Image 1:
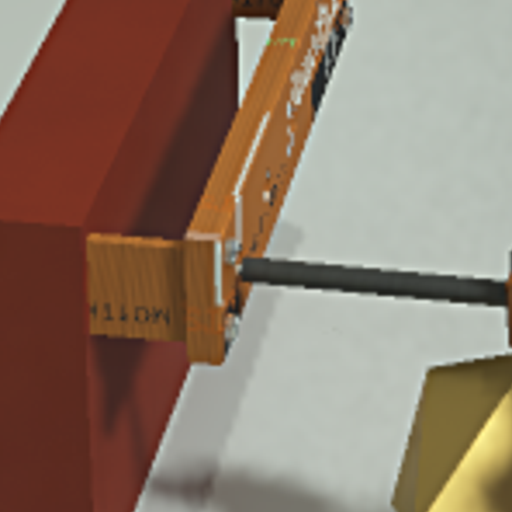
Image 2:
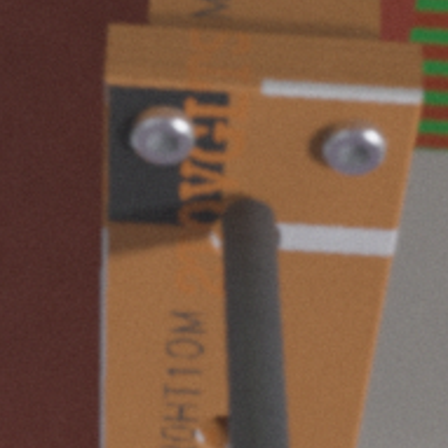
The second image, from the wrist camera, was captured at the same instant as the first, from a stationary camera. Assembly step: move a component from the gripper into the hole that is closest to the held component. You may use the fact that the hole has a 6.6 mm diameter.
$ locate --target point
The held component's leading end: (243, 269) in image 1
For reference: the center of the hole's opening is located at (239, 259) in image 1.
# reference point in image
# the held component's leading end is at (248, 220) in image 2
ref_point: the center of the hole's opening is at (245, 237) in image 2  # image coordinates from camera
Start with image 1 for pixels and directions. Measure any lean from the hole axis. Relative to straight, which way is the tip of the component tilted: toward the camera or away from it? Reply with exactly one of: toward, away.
away
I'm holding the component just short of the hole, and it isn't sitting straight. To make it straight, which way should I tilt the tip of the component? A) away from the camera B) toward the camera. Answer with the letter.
B
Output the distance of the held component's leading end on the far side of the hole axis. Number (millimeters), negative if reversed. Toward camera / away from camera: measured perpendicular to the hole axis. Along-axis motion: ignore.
-3.4
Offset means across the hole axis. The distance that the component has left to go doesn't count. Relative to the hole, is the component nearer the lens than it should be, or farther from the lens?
Nearer
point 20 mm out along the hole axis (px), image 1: (336, 267)
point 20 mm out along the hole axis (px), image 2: (240, 398)
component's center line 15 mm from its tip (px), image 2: (253, 329)
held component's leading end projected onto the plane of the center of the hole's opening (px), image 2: (248, 208)
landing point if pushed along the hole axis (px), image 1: (236, 268)
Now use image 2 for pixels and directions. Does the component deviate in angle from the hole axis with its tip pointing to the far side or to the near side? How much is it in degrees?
6° to the far side
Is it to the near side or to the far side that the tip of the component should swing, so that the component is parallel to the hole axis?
near side
